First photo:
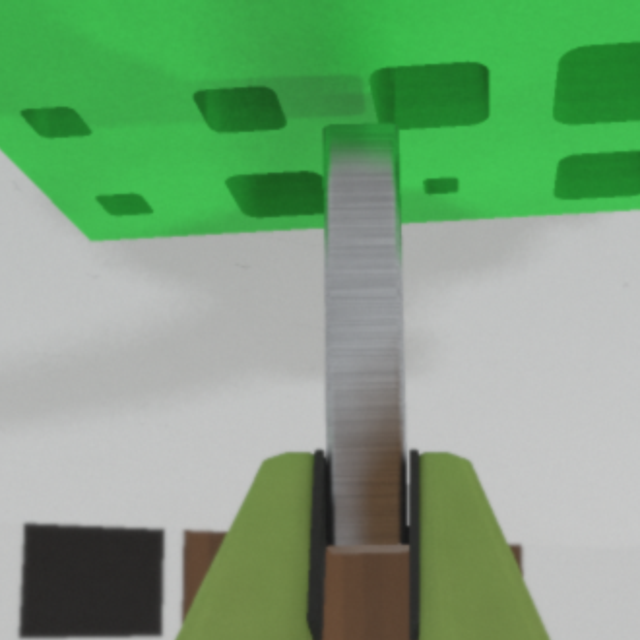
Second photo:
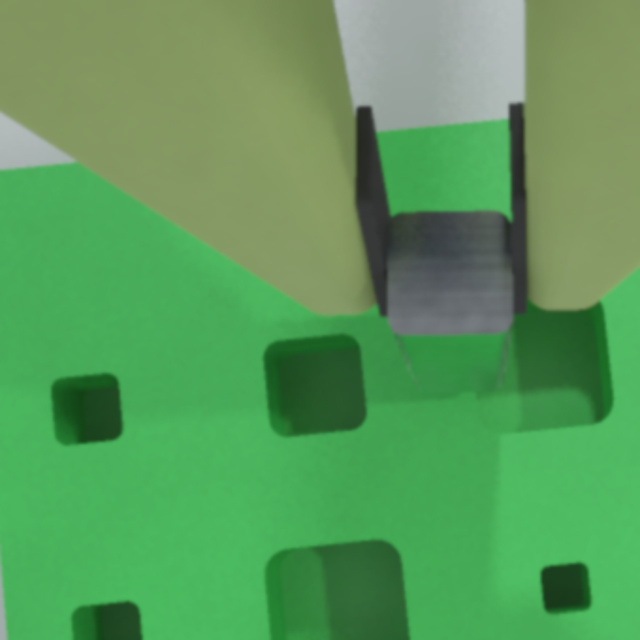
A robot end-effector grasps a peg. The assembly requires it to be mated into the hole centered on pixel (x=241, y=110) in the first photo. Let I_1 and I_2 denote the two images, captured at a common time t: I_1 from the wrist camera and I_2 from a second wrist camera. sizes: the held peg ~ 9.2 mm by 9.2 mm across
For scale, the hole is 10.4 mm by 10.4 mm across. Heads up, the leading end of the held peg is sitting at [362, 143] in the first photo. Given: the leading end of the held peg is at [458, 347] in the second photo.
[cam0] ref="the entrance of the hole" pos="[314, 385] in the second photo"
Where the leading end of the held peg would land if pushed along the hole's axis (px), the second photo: [459, 354]
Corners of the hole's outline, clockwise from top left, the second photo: [261, 341], [358, 331], [368, 428], [270, 439]
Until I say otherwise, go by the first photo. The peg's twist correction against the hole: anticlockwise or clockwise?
The twist correction is anticlockwise.
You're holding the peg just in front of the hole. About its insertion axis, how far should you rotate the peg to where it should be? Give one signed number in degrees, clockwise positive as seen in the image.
-5°
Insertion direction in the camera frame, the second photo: [-0.02, 0.07, 1.00]
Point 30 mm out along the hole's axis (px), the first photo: [239, 337]
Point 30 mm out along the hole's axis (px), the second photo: [281, 355]
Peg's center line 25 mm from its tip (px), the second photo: [455, 316]
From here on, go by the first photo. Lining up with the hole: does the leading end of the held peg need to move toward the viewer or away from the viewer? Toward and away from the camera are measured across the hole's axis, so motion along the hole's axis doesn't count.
Away
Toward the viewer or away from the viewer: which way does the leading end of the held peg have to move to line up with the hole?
Away
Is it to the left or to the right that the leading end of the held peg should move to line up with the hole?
Left
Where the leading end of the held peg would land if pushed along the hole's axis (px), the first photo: [361, 95]
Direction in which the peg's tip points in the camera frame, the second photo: [-0.02, 0.07, 1.00]
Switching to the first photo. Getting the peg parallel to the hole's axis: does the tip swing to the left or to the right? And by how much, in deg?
0°
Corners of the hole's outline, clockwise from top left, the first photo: [188, 90], [272, 85], [290, 129], [212, 134]
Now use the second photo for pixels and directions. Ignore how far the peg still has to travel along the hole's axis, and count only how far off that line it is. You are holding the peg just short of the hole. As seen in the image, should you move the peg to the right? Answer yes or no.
No
